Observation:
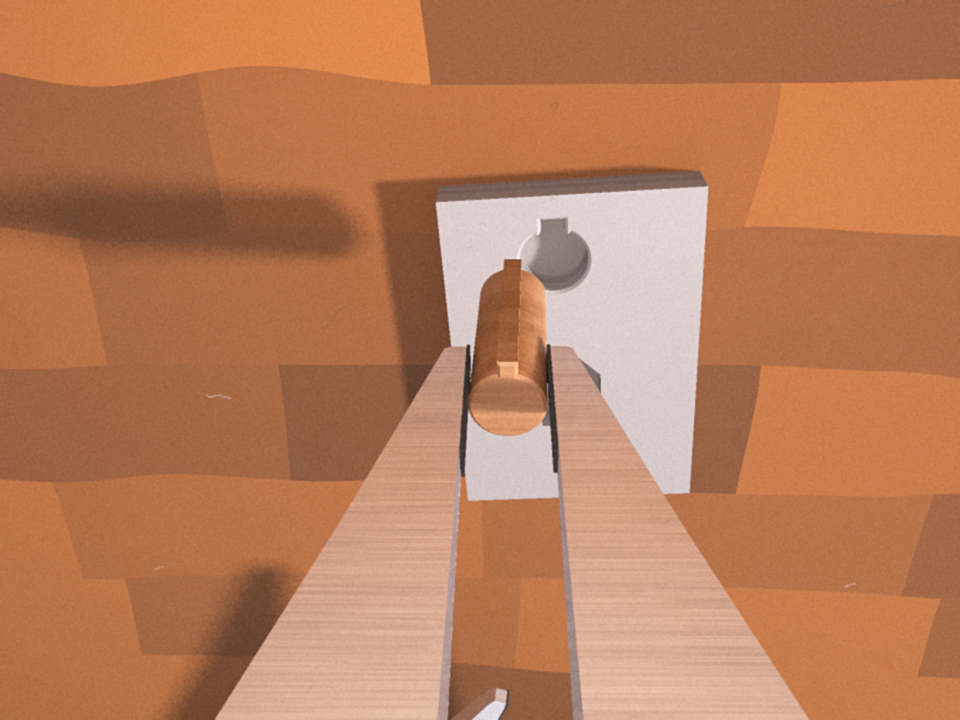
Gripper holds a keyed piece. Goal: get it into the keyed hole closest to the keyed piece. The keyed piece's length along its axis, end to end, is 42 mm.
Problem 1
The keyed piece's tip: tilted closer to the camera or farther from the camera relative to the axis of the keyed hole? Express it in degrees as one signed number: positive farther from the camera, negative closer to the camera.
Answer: -2
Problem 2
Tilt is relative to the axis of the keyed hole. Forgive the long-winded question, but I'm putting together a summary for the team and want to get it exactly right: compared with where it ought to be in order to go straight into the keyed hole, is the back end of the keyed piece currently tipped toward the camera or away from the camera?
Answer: Away
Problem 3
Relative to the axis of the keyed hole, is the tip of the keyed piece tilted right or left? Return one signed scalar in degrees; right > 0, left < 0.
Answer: 1
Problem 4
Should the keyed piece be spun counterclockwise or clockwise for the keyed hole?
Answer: Counterclockwise
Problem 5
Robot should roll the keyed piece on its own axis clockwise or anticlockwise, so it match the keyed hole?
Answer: anticlockwise
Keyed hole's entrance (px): [553, 261]
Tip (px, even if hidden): [512, 296]
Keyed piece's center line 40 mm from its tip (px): [507, 399]
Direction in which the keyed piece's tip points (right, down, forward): [0.06, -0.56, 0.83]
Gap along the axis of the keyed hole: 19.6 mm
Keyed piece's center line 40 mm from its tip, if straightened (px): [511, 393]
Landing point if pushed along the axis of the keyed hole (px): [513, 259]
